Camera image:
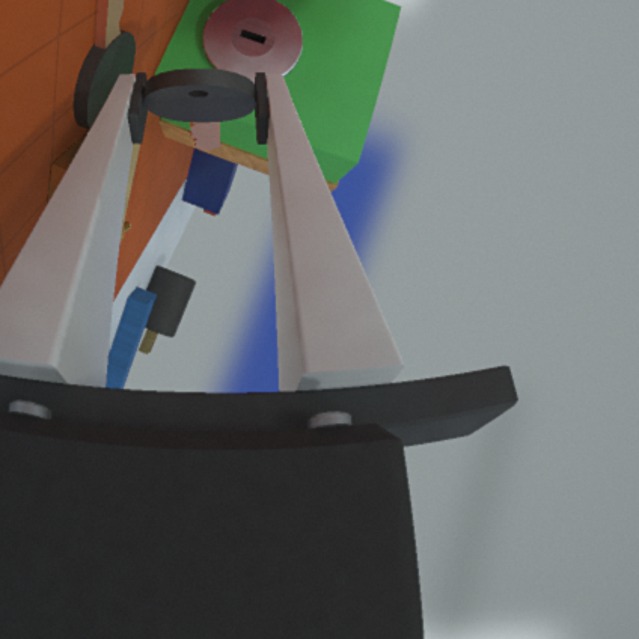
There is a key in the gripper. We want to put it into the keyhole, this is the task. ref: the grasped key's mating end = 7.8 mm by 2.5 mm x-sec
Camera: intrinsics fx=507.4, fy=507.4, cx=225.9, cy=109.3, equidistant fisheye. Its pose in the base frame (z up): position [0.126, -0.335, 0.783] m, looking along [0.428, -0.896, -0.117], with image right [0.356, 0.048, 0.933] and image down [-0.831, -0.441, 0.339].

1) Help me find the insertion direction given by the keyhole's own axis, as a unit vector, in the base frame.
[0.13, -0.99, 0.00]

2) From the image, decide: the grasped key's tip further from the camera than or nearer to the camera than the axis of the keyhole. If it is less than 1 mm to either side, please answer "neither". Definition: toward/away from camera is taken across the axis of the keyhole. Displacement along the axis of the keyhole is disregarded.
Nearer

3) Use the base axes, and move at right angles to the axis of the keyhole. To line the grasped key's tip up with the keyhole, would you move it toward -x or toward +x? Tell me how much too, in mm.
+x, 37 mm

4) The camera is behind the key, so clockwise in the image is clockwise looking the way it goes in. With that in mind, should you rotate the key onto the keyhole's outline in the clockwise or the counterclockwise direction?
Rotate it in the clockwise direction.

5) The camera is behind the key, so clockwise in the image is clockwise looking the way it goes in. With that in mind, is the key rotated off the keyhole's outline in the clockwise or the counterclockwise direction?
It's rotated off in the counterclockwise direction.

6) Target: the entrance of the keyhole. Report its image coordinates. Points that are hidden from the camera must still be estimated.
[253, 36]

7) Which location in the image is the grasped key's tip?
[206, 145]

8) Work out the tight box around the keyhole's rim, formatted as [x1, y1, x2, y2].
[239, 28, 266, 44]

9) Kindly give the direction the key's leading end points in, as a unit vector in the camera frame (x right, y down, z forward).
[0.00, 0.33, 0.95]

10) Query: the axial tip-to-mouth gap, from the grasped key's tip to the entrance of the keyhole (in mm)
1 mm

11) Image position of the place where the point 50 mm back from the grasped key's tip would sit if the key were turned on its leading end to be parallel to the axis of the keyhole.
[197, 77]

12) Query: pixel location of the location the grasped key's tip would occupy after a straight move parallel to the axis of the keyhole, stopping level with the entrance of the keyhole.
[207, 146]

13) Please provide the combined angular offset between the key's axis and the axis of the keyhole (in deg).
0°
